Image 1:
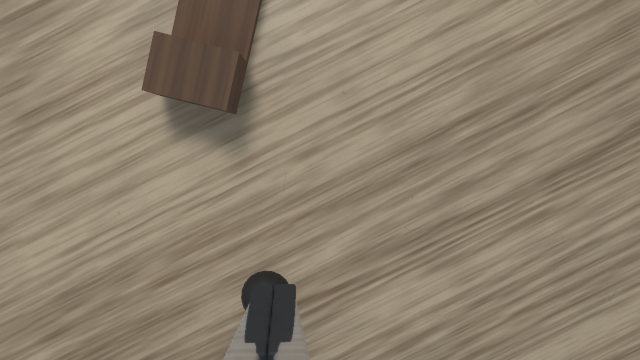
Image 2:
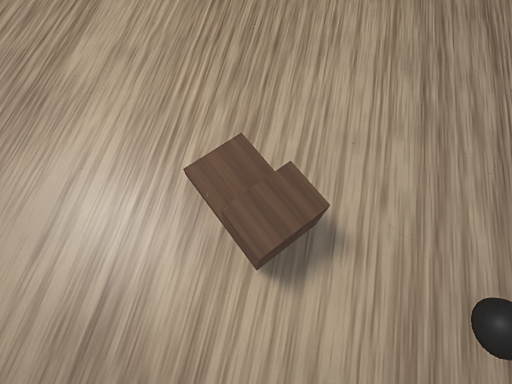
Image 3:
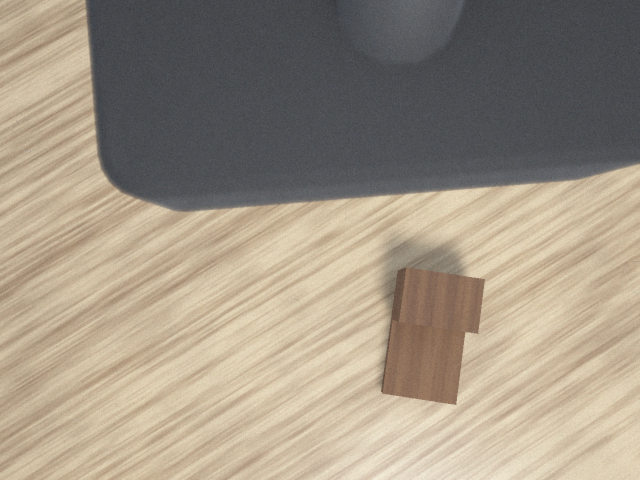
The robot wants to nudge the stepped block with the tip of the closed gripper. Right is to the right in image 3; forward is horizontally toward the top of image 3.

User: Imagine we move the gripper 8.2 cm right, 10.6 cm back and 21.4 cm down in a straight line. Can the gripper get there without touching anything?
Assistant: No.
